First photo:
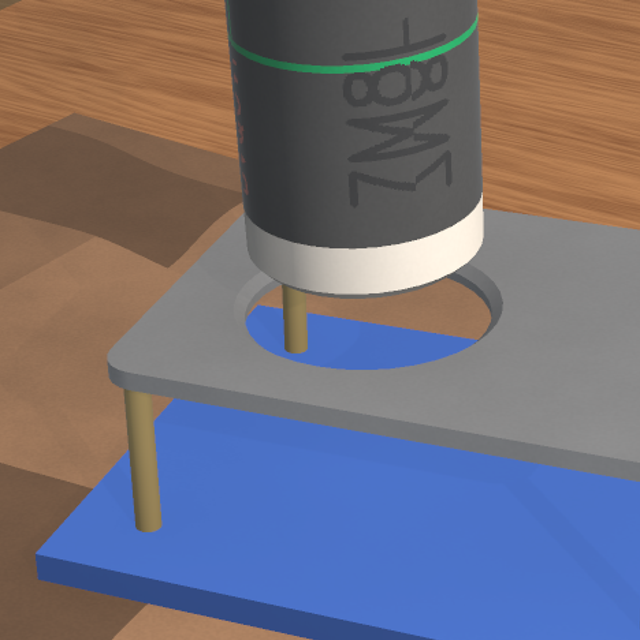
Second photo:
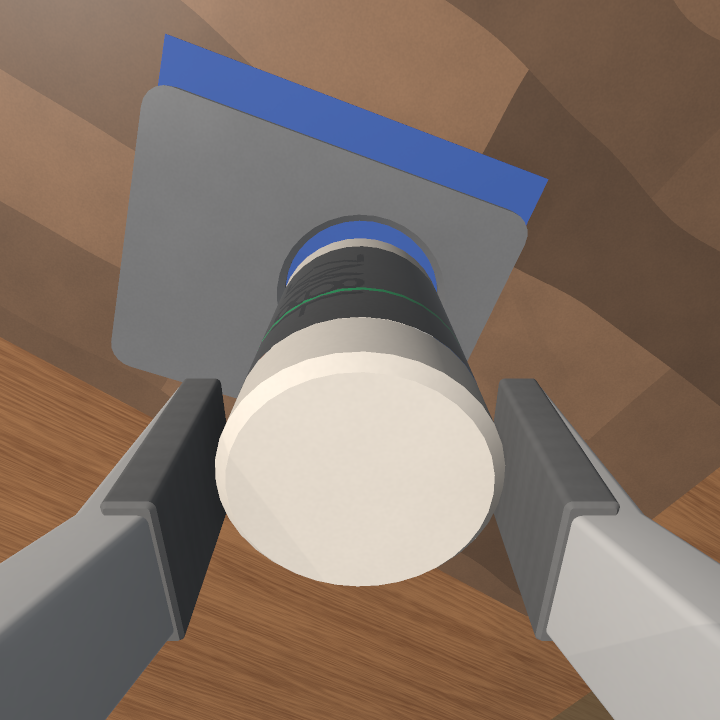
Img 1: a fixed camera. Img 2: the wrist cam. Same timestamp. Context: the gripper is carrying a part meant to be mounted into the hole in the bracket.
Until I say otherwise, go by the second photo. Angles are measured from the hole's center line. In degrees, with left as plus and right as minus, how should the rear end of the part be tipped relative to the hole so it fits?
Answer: +1.8°
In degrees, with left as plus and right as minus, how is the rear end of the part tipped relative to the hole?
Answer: -1.8°
